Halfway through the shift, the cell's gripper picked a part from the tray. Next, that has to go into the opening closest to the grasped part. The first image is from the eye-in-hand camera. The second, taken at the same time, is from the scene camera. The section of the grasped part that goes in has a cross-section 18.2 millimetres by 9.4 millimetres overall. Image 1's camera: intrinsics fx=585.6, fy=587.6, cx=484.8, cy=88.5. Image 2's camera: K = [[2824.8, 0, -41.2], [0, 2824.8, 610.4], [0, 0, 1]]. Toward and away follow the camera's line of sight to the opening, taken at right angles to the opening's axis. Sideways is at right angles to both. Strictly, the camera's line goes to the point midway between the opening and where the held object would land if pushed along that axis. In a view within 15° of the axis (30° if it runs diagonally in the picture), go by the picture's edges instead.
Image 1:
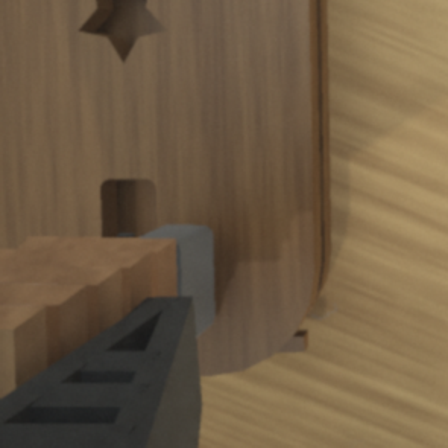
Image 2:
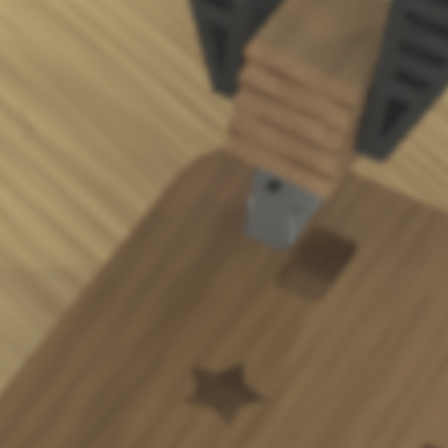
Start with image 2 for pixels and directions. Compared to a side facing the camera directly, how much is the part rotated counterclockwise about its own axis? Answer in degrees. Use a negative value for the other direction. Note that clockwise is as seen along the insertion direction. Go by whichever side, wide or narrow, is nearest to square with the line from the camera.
-16.0

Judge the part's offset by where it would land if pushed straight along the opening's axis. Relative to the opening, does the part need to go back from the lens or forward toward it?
Forward toward the lens, 10.5 mm.

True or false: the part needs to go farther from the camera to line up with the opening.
False

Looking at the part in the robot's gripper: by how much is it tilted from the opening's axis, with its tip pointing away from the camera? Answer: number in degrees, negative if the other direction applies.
1.1

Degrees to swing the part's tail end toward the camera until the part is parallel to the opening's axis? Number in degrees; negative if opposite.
-1.1

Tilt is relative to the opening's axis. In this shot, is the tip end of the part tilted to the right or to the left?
It's tilted to the left.

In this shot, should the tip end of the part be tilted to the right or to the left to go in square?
It should be tilted to the right.
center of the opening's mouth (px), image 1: (129, 231)
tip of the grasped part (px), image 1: (189, 274)
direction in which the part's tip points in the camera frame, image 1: [0.06, -0.05, 1.00]
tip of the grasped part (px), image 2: (282, 216)
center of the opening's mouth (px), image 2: (316, 264)
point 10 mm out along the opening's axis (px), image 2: (324, 224)
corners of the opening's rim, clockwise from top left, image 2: (314, 224), (362, 244), (318, 305), (269, 283)
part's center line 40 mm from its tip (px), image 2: (327, 54)
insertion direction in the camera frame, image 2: [-0.05, 0.62, 0.78]
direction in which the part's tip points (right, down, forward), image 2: [-0.10, 0.60, 0.80]
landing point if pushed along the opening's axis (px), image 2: (282, 217)
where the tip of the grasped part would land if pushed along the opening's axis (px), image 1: (190, 273)

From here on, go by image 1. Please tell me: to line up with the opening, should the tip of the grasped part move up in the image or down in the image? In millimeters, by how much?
up, 12.0 mm

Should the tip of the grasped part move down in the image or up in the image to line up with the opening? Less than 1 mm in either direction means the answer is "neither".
up
